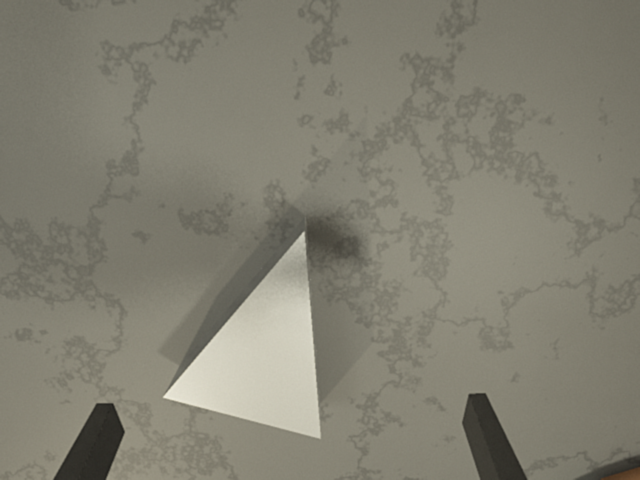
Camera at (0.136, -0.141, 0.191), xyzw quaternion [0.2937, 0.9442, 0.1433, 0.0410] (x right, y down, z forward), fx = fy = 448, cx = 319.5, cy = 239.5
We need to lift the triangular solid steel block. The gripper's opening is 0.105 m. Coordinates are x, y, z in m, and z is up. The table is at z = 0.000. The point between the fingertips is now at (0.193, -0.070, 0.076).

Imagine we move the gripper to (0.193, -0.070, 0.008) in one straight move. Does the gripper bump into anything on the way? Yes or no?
No

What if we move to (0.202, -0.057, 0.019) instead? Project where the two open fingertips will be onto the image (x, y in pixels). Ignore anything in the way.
(180, 359) and (420, 352)

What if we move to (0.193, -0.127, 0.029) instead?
(70, 227) and (350, 220)
